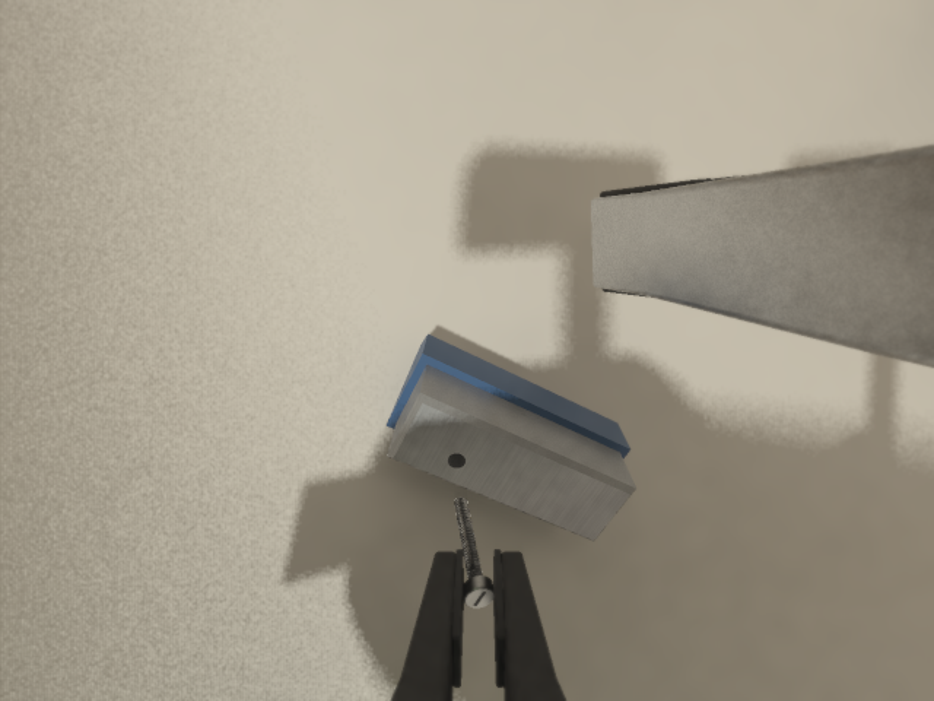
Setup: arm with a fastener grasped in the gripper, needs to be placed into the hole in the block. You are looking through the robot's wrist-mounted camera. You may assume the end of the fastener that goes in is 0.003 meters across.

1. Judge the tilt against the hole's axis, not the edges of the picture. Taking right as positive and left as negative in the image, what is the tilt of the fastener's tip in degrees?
-10°
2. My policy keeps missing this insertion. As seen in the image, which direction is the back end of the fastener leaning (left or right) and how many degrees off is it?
Right, 10 degrees
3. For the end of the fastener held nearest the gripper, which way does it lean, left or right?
right
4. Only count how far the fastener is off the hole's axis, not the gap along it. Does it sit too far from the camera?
Yes.
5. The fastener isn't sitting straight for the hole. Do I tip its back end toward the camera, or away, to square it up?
Toward
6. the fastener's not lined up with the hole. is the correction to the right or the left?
to the left
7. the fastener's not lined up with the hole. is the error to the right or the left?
to the right
